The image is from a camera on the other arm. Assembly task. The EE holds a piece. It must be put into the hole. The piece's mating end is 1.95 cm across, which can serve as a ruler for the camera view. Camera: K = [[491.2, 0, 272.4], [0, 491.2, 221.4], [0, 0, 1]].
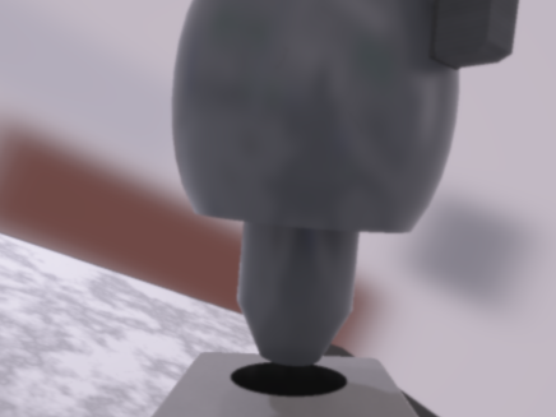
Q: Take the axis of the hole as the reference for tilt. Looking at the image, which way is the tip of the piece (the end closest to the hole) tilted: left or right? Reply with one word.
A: left
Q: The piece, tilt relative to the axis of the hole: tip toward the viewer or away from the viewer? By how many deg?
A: Away, 4°
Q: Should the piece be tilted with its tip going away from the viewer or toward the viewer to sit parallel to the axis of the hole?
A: Toward
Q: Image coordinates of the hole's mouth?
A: (288, 377)
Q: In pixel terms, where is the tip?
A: (289, 354)
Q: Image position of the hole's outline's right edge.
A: (347, 379)
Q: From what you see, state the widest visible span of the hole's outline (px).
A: 118 px
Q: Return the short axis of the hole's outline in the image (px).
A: 35 px
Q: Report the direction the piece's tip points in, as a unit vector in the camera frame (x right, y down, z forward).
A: [-0.09, 0.99, 0.06]
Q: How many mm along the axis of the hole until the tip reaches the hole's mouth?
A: 3.8 mm
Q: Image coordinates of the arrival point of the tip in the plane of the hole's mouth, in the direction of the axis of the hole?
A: (289, 377)
